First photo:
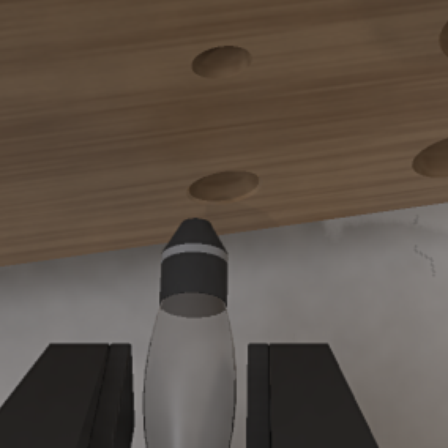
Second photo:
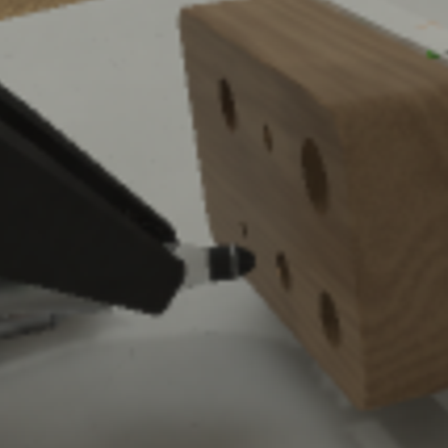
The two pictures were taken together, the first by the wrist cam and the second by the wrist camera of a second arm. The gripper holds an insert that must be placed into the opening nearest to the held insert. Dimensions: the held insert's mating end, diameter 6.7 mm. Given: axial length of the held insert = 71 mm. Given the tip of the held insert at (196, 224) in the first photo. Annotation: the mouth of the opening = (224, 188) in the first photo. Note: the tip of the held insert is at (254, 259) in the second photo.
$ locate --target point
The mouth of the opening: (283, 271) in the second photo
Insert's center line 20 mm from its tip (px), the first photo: (188, 426)
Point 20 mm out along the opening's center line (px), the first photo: (253, 377)
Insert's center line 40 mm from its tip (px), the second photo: (38, 282)
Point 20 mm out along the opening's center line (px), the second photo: (181, 294)
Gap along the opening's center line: 4.5 mm
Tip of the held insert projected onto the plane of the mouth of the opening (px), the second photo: (276, 255)
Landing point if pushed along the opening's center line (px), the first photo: (190, 184)
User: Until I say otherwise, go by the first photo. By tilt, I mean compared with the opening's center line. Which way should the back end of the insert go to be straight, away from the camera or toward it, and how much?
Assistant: Away from the camera, 3.2 degrees.
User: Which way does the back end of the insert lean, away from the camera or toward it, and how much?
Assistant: Toward the camera, 3.2 degrees.
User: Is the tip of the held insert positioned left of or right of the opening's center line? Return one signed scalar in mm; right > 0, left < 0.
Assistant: -3.5
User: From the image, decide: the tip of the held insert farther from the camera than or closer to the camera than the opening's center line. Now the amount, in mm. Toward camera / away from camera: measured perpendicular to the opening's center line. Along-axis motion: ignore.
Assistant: Closer, 2.3 mm
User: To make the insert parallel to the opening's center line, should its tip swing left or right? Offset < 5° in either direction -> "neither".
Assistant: Left
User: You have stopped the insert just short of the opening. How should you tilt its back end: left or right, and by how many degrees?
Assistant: Right, 9.0°
